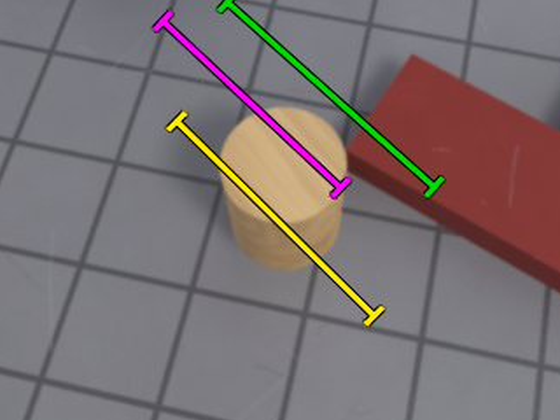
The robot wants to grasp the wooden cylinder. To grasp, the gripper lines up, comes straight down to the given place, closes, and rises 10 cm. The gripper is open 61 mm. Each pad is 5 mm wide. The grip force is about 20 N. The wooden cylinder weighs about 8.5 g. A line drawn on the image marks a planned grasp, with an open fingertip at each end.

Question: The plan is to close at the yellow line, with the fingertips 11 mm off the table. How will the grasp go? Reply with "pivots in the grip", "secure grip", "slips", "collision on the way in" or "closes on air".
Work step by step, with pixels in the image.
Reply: Open fingertips: [176, 121] and [374, 315]
Way in: clear.
The fingers overlap it by 19 mm from their tips.
Width at the pads: 23 mm
Once gripped, the pads press on it head-on.
Weight: about 8.5 g
Center of mass: [284, 192], 5 mm horizontally from the middle of where it's gripped
The pads can hold that.
Answer: secure grip
